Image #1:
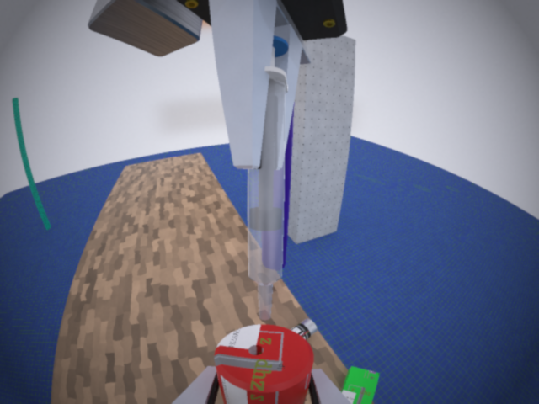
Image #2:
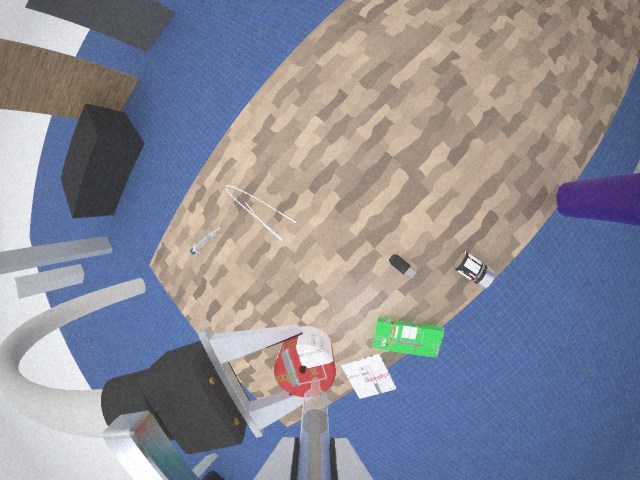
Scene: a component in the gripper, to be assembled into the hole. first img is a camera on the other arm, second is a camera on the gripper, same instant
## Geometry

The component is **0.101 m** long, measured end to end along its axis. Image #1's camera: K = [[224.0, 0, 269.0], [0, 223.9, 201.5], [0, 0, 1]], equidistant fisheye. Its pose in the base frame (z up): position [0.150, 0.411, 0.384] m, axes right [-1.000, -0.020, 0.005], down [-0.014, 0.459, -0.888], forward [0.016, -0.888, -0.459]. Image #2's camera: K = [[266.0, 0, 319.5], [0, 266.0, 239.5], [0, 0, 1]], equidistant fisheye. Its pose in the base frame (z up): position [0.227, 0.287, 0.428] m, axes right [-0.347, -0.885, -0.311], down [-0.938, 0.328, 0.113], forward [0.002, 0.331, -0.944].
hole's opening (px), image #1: (255, 349)
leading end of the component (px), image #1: (265, 316)
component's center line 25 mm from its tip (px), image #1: (265, 259)
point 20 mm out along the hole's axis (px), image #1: (255, 311)
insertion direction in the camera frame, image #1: [-0.01, 0.99, 0.13]
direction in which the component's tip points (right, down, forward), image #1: [-0.01, 0.99, 0.13]
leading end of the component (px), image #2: (315, 380)
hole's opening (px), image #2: (303, 369)
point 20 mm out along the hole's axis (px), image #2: (301, 385)
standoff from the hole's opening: 12.3 mm
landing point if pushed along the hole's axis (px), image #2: (315, 370)
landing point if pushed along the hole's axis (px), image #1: (264, 338)

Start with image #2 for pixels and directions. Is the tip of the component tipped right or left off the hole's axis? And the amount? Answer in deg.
0°

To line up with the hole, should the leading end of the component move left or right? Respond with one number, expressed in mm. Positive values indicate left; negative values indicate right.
7.7

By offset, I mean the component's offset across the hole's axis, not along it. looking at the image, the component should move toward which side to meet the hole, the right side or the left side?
the left side

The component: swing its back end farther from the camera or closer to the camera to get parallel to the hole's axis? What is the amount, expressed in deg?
0°

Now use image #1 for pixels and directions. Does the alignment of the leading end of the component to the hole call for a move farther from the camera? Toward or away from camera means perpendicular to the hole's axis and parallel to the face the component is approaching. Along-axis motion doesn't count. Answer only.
no

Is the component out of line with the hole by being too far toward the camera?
No
